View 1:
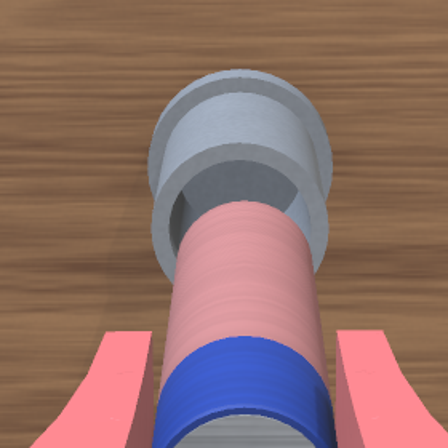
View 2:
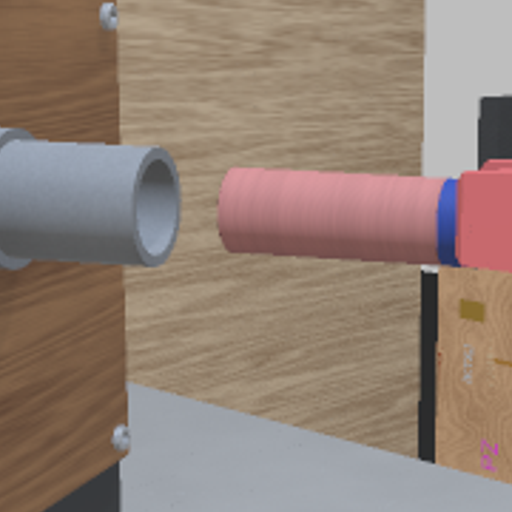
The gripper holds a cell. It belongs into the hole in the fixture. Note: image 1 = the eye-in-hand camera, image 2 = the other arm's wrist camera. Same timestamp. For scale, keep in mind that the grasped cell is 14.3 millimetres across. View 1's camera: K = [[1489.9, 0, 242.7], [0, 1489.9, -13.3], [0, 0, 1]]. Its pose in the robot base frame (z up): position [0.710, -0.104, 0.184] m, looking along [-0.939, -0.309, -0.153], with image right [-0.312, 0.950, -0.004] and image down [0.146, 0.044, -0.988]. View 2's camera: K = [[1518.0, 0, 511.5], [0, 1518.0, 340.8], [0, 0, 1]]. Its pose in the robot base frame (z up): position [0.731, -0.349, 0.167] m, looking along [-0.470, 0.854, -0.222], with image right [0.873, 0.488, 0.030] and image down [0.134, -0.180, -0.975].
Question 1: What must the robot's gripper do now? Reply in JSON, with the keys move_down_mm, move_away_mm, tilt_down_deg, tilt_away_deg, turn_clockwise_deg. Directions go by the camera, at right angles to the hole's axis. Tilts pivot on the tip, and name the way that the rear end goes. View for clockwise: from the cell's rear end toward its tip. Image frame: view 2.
{"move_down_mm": 0.3, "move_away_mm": -0.5, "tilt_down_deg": 0, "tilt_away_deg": 0, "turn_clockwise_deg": 0}
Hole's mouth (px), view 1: (240, 229)
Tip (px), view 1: (244, 265)
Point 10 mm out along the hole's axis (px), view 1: (239, 258)
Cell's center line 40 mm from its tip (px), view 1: (244, 437)
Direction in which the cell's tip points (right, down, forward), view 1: [0.00, -0.15, 0.99]
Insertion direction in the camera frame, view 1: [0.00, -0.15, 0.99]
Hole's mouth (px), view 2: (157, 207)
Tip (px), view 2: (231, 209)
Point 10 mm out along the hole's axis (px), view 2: (213, 210)
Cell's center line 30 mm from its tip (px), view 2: (405, 219)
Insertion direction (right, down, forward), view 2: [-0.98, -0.07, 0.18]
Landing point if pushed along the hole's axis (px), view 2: (158, 205)
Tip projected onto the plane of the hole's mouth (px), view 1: (244, 226)
